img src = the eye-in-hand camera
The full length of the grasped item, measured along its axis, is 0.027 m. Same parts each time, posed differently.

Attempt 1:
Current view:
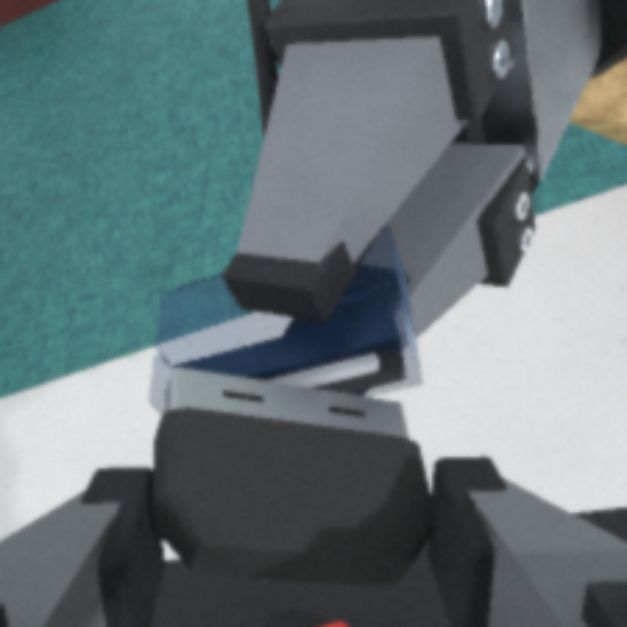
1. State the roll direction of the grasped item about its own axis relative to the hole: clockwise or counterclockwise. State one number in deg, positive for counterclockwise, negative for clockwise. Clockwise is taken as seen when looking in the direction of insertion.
-38
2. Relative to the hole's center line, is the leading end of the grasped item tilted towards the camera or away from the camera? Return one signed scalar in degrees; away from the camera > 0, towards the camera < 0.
+2
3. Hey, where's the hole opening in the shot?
(285, 393)
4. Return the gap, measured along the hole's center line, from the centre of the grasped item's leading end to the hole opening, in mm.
1 mm

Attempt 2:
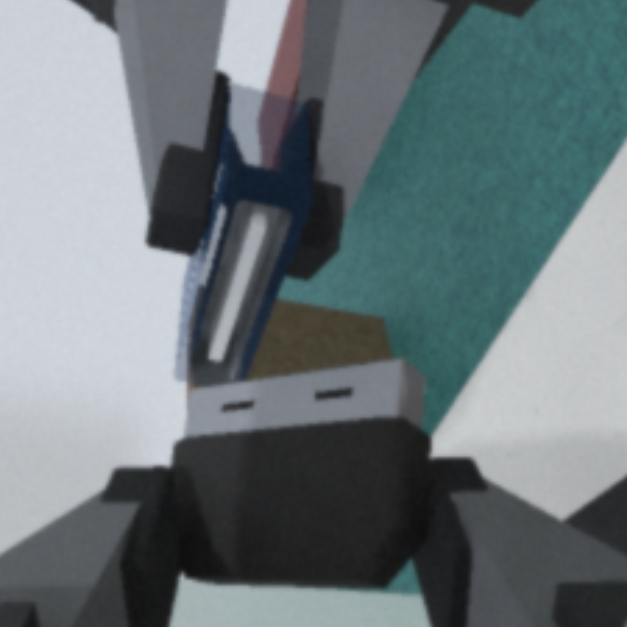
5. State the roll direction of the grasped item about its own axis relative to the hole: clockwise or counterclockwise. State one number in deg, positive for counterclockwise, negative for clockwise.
-41
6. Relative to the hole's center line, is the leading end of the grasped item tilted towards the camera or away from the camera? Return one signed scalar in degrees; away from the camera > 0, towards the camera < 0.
-19
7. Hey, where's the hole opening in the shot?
(234, 302)
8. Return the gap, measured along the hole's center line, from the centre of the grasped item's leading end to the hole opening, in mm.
12 mm

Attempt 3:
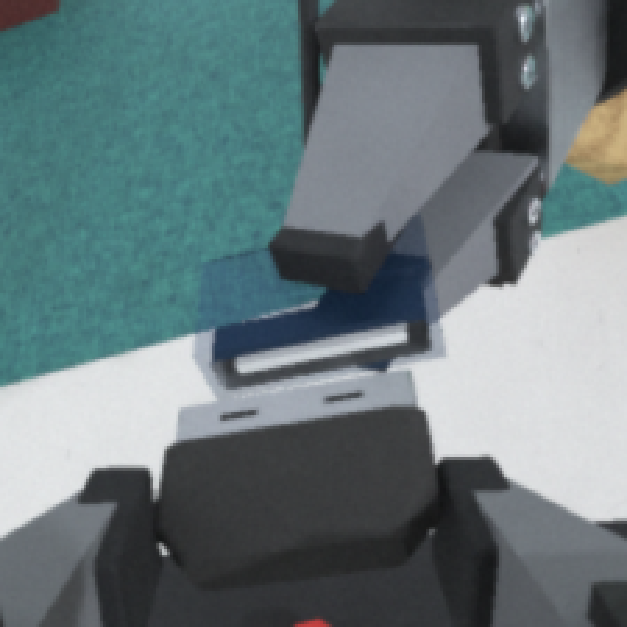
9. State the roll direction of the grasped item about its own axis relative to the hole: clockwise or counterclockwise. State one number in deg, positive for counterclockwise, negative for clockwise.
-1
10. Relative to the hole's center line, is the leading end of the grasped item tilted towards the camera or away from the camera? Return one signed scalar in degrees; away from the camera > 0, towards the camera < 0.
+3
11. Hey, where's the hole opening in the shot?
(320, 357)
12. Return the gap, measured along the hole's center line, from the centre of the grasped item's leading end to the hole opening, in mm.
11 mm
